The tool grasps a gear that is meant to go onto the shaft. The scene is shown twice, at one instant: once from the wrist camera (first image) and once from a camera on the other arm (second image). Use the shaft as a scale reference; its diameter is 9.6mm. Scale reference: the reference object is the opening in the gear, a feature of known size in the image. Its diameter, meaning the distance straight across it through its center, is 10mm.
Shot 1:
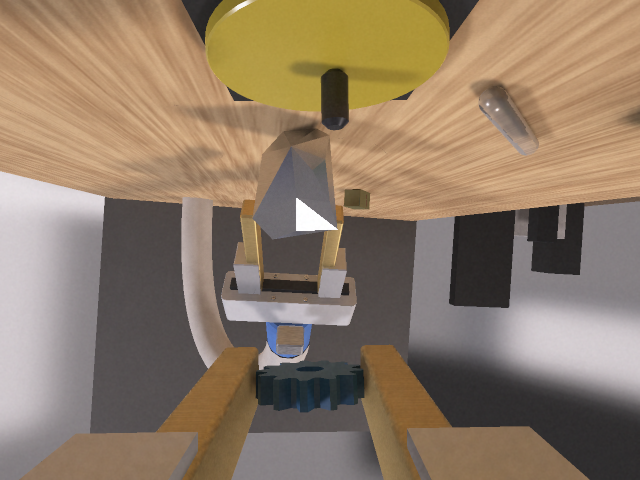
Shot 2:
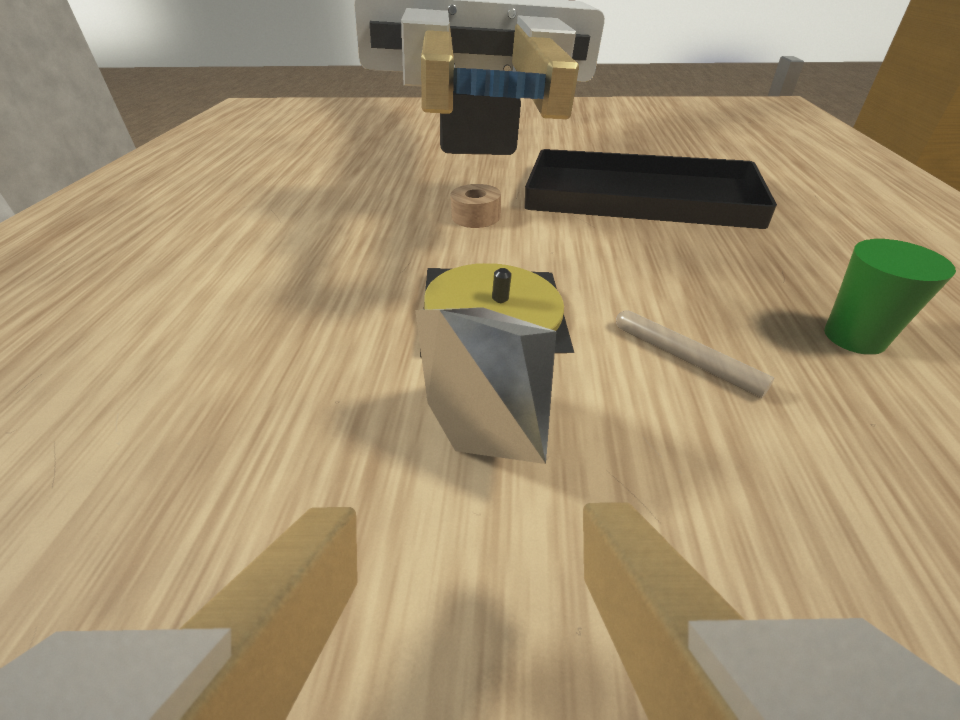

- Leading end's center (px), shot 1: (309, 368)
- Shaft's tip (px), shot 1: (335, 127)
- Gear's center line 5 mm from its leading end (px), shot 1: (310, 383)
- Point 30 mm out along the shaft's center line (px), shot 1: (336, 214)
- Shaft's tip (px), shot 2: (503, 270)
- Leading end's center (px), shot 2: (498, 95)
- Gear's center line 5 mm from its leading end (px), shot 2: (498, 81)
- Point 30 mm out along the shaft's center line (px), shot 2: (508, 217)
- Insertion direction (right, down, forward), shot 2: [-0.06, 0.76, 0.65]
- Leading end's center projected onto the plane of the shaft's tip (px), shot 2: (484, 271)
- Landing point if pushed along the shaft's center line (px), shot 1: (305, 129)
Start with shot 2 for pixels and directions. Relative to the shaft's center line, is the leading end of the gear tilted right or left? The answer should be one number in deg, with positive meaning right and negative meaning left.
+0.8
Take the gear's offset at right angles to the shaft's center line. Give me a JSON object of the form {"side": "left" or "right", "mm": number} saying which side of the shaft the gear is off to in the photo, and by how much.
{"side": "left", "mm": 9.9}
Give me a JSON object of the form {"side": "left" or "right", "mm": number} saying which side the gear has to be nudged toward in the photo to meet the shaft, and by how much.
{"side": "right", "mm": 9.9}
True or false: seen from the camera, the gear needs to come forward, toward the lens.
False
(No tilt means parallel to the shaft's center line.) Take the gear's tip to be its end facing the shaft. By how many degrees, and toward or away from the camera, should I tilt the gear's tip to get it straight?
10.8 degrees, away from the camera.
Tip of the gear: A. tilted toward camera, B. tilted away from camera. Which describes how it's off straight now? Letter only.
A
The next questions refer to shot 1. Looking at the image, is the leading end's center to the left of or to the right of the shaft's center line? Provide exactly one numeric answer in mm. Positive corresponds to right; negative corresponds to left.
-10.3
